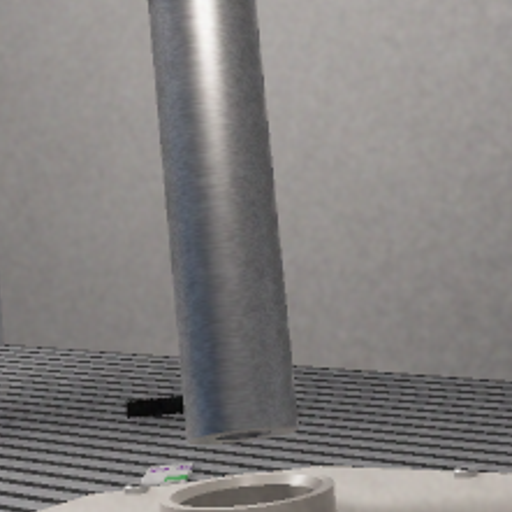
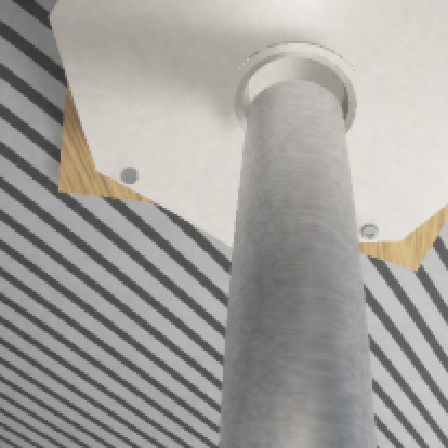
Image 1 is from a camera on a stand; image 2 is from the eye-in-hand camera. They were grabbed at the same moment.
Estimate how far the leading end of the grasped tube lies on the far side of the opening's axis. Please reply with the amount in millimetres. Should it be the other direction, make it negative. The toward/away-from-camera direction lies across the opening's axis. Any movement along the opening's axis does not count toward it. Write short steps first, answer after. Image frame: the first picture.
The first picture: tip at [243, 435], opening at [247, 490]
The second picture: tip at [295, 118], opening at [295, 105]
Let g be the gap along the axis, d the offset away from the first picture's camera, and s the offset to the right in the first picture
s ≈ 0.0 mm
In the first picture it looks 12.1 mm out along the axis: 0.98 g + 0.2 d = 12.1
In the second picture it looks 3.8 mm out along the axis: 0.23 g + 0.97 d = 3.8
Solving: g = 12.1 mm, d = 1.0 mm
Final answer: 1.0
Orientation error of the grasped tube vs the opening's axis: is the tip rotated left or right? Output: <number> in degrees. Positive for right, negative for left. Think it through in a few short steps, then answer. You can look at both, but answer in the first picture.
Tip at [243, 435]
50 mm back along its center line: [222, 219]
If it were straight, that would be at [227, 213]
The difference has a component of 4.9 px left
At about 4.53 px/mm, that's 4.9 / 4.53 = 1.1 mm
Its tail end leans asin(1.1 / 50) = 1° that way, so its tip points right
Final answer: 1
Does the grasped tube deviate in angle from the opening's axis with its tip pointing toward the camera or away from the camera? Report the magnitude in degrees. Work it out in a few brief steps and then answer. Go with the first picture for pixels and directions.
If it were straight, the grasped tube would be seen about 80° from end-on
It's seen about 96° from end-on
Its tail end leans 96 - 80 = 16° away from the camera, so its tip points toward the camera
Final answer: toward, 16°
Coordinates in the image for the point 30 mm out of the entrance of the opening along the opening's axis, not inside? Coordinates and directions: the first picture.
[237, 357]
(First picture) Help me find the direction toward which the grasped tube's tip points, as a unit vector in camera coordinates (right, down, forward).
[0.14, 0.97, -0.20]
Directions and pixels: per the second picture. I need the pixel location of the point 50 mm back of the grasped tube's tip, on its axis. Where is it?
[296, 242]
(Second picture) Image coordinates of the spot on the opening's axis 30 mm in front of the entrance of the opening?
[294, 132]
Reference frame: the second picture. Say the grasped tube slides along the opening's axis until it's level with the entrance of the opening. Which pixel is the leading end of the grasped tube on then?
[295, 108]
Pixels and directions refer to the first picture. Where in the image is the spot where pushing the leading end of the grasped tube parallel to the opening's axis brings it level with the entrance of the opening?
[247, 489]
